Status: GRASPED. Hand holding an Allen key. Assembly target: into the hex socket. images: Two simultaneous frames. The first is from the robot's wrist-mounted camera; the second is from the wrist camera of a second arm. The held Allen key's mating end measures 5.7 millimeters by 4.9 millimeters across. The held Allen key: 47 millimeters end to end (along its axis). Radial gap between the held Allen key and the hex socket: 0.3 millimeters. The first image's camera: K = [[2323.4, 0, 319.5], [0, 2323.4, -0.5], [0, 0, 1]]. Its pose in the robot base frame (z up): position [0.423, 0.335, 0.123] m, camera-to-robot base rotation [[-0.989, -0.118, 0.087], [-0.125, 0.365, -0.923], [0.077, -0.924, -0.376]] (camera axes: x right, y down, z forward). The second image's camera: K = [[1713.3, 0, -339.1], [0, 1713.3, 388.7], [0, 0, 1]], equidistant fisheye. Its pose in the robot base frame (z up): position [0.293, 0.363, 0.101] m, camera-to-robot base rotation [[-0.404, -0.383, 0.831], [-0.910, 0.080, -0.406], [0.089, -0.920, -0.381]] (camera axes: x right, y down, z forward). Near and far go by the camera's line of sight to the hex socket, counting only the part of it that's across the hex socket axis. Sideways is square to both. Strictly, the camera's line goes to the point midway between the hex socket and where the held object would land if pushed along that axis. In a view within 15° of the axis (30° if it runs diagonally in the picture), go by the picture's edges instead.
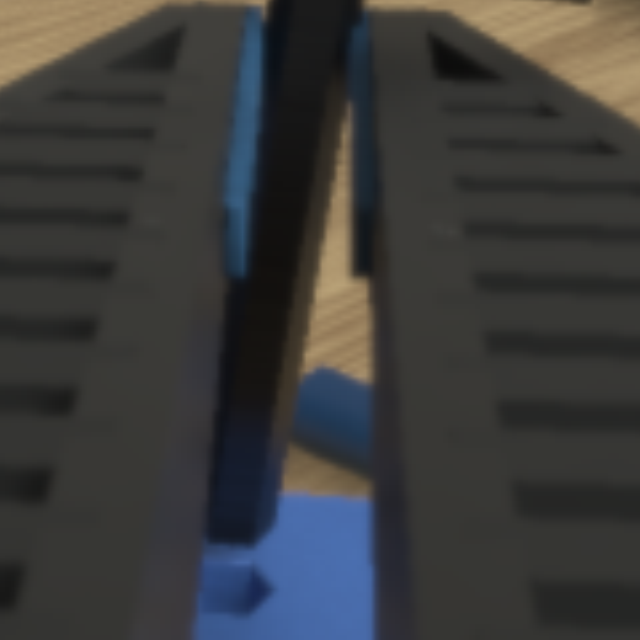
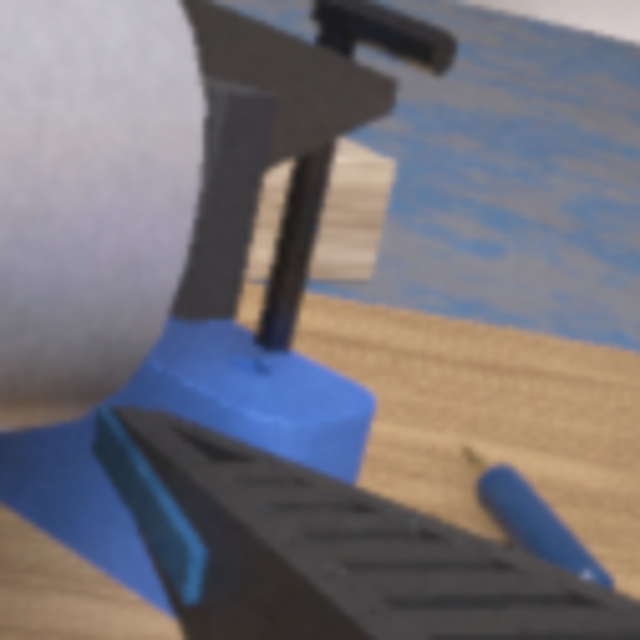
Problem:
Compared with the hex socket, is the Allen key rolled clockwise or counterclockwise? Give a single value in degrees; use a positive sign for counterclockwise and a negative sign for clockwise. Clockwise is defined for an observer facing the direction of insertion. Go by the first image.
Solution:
+0.6
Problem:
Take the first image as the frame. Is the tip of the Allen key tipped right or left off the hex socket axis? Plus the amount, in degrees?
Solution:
Left, 3.9 deg
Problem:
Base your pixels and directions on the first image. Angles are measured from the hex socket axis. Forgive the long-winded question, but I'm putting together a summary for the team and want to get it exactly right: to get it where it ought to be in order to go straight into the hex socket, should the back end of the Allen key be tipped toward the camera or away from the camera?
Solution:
Away
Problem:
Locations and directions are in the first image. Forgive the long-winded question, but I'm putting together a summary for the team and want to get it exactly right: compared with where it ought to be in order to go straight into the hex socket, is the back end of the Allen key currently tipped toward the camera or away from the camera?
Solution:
Toward
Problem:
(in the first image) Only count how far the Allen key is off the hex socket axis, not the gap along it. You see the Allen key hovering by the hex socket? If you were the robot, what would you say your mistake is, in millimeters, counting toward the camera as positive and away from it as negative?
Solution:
-3.5 mm
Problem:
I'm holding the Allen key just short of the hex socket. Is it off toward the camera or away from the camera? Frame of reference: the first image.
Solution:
It's off away from the camera.
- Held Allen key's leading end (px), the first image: [231, 525]
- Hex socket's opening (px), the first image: [224, 585]
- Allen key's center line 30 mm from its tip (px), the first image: [294, 139]
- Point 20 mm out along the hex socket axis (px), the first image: [244, 320]
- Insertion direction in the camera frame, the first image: [-0.08, 0.92, 0.38]
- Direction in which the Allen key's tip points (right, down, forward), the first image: [-0.14, 0.88, 0.44]
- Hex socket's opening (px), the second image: [251, 365]
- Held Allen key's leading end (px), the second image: [272, 346]
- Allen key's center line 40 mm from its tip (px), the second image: [335, 49]
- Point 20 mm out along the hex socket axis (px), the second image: [282, 216]
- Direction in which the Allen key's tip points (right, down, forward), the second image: [-0.06, 0.88, 0.47]
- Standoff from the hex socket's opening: 2.3 mm
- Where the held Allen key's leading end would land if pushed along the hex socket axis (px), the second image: [268, 362]
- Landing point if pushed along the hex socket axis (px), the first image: [229, 554]
